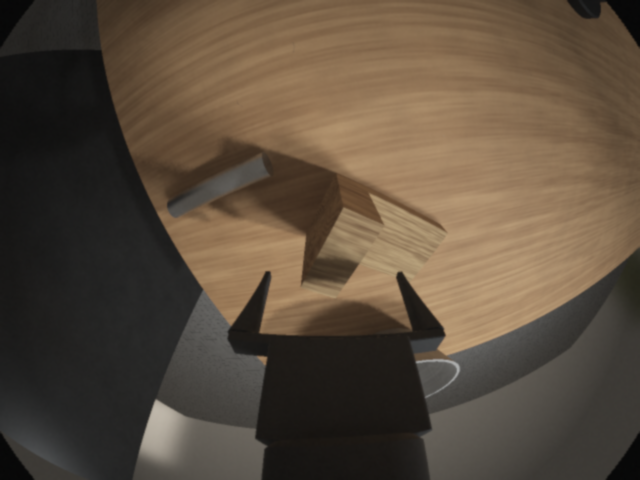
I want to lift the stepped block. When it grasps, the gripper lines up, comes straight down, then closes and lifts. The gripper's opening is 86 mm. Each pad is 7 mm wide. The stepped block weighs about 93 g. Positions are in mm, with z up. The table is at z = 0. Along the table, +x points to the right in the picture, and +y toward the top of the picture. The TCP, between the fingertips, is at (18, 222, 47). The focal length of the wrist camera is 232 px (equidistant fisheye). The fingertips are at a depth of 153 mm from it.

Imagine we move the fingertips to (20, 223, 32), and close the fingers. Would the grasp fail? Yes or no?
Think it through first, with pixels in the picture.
Open fingertips: (277, 260) and (393, 260)
Their height above the table: 32 mm
Way in: clear.
The fingers overlap it by 31 mm from their tips.
Width at the pads: 25 mm
Once gripped, the pads press on it about 10° from head-on.
Weight: about 93 g
Center of mass: (363, 234), 34 mm horizontally from the middle of where it's gripped
The pads can hold that.
Answer: No
